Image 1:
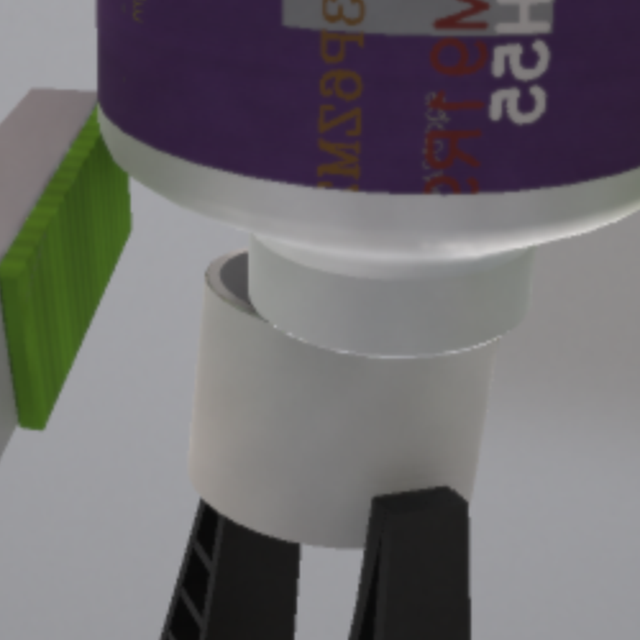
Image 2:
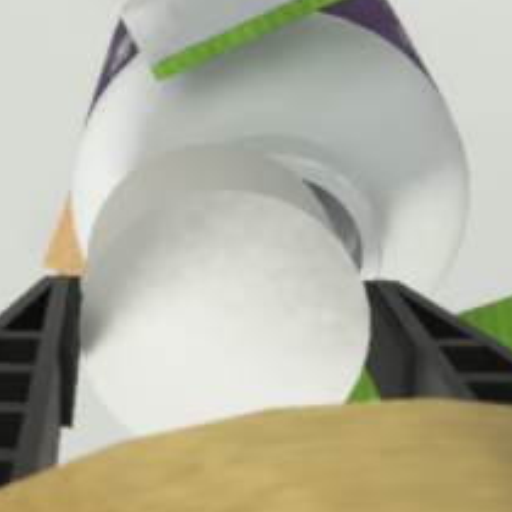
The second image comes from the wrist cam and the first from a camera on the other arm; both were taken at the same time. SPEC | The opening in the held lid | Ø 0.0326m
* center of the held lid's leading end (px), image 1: (355, 285)
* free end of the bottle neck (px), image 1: (389, 294)
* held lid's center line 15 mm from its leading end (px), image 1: (341, 397)
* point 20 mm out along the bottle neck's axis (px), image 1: (381, 443)
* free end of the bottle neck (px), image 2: (271, 257)
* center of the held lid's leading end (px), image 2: (209, 263)
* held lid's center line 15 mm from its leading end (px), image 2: (217, 298)
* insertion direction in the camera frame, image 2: [0.13, -0.36, 0.93]
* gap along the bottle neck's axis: 2.6 mm
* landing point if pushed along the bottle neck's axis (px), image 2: (210, 255)
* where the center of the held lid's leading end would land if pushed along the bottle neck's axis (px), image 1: (356, 265)
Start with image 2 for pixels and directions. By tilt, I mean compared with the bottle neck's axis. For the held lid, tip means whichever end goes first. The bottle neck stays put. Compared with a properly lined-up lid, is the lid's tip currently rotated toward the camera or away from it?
The tip is rotated 7° away from the camera.
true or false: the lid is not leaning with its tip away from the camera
false
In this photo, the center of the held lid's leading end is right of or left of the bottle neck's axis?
left
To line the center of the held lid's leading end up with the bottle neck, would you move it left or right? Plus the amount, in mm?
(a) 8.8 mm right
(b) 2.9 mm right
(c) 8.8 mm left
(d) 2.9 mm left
a
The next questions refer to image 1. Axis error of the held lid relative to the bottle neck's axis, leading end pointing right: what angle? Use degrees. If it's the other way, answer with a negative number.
4
